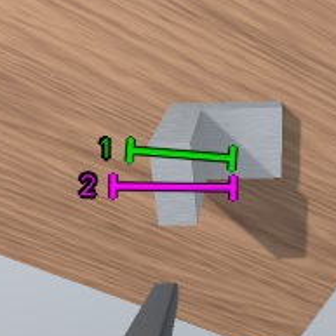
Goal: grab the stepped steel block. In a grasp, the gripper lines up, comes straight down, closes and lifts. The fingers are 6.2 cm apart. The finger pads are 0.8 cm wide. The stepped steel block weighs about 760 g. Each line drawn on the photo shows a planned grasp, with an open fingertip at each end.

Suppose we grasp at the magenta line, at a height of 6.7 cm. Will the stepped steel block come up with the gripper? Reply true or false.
false
